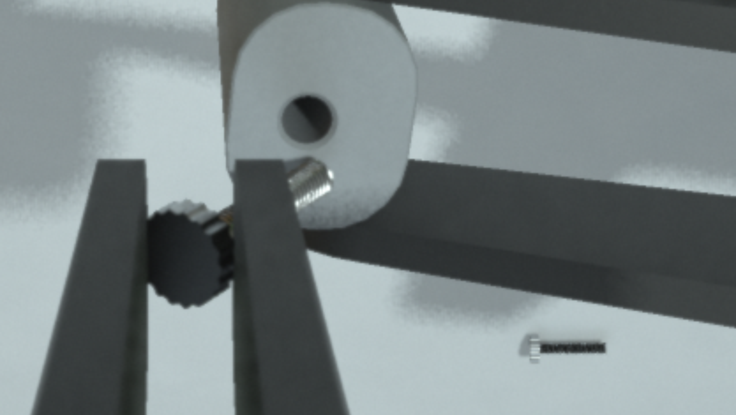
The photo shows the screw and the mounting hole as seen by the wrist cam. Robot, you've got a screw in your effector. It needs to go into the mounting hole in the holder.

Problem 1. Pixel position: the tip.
(317,177)
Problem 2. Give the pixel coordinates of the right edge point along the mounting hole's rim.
(332,116)
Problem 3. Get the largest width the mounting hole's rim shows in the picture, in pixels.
51 px
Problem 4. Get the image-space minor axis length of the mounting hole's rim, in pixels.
48 px
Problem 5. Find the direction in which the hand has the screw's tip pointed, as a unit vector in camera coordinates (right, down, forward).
[0.56, -0.29, 0.78]
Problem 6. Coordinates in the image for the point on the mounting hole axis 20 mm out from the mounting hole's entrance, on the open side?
(322,193)
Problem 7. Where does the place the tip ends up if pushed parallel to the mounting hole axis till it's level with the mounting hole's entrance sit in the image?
(316,169)
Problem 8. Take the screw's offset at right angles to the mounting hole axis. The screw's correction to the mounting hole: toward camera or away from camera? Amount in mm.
Toward camera, 5.4 mm.
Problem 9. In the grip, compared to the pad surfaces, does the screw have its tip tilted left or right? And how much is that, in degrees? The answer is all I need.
Right, 35°
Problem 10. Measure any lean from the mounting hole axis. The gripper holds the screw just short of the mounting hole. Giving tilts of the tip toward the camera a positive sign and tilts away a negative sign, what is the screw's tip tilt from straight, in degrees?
-8°
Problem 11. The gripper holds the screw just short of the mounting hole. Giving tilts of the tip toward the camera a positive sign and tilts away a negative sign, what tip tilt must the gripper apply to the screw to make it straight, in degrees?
+8°
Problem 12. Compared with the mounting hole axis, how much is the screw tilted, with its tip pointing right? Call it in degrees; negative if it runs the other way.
34
